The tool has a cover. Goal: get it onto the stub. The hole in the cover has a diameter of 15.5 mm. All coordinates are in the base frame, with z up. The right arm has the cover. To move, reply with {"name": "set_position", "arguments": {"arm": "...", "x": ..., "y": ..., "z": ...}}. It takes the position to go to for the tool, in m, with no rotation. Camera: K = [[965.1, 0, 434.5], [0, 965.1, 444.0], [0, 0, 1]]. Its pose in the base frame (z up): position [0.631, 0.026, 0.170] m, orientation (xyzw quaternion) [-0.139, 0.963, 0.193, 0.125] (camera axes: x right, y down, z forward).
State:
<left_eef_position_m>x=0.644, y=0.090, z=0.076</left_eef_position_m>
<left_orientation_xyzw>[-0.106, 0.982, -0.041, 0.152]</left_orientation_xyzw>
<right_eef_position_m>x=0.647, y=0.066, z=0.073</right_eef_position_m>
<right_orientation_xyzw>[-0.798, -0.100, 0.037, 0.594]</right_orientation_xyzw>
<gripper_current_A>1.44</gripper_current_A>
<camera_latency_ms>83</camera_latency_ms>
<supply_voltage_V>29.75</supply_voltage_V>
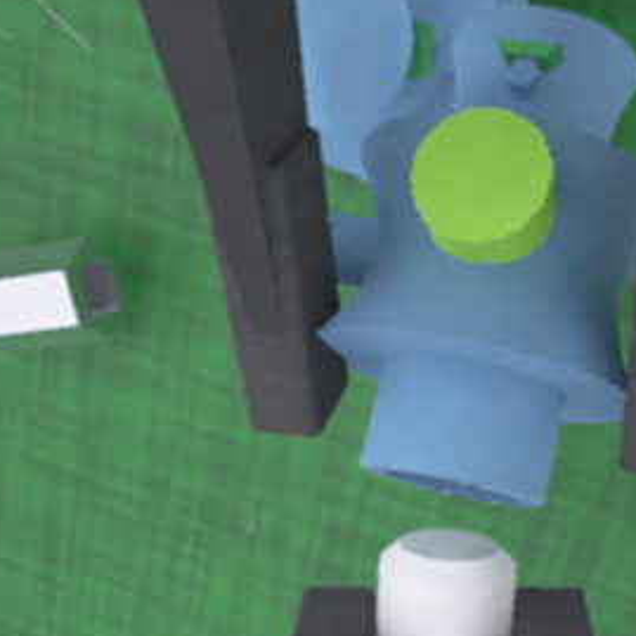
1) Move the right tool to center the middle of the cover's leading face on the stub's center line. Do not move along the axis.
{"name": "set_position", "arguments": {"arm": "right", "x": 0.647, "y": 0.066, "z": 0.071}}
